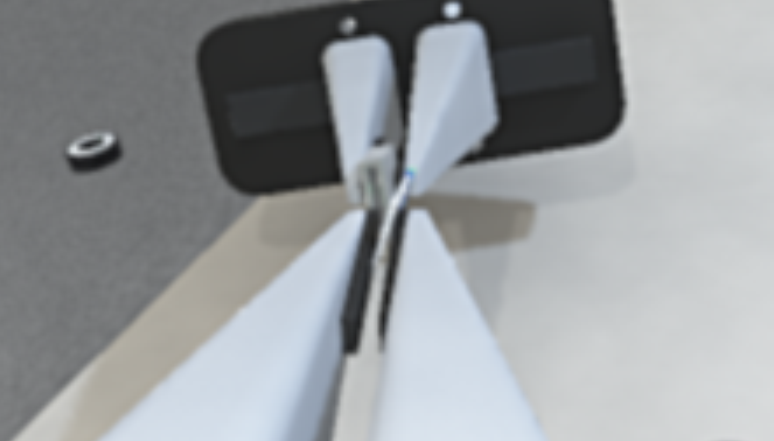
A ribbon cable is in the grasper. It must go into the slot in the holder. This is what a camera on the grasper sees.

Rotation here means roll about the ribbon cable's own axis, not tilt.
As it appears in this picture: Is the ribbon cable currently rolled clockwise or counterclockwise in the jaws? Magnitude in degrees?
clockwise, 19°
